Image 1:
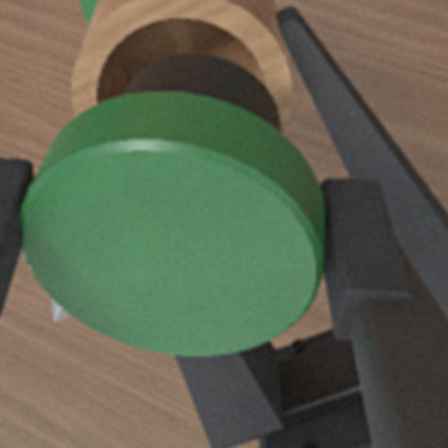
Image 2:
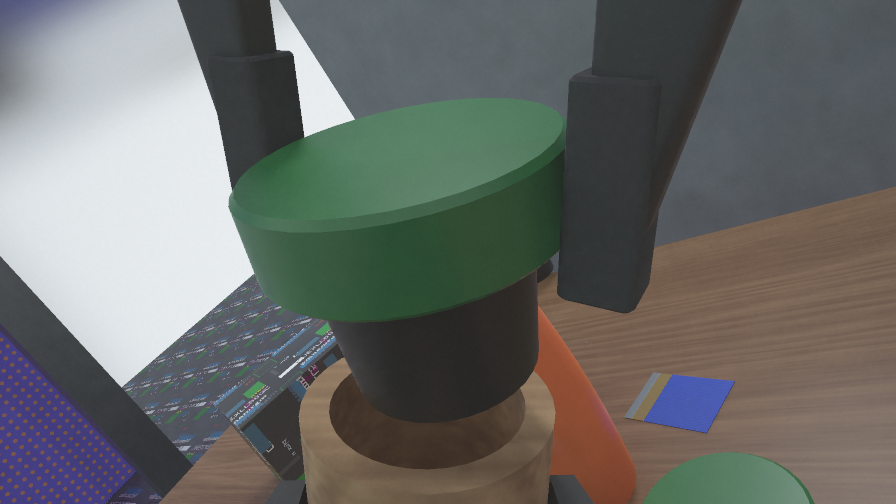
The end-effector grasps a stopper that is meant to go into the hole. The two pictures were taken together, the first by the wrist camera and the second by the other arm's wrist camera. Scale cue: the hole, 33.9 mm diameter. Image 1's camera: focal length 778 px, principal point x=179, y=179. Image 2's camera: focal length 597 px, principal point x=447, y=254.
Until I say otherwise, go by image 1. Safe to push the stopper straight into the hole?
Not yet. Swing the stopper's rear end 7.3° to the right and 10.3° nearer to the camera, pivoting on its leading end. Shift the stopper 3.7 mm to the left. Then guide it straight in.
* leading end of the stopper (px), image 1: x=199, y=122
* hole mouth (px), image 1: x=181, y=99
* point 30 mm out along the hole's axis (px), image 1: x=176, y=177
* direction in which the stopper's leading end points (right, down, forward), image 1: [0.16, -0.65, 0.74]
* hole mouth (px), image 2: x=427, y=400
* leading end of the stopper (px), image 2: x=447, y=356
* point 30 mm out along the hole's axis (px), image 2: x=426, y=239
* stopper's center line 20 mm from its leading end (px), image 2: x=422, y=251
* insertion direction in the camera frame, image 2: [-0.01, 0.93, 0.37]
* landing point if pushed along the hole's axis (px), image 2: x=447, y=406
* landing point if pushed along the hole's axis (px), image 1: x=200, y=99
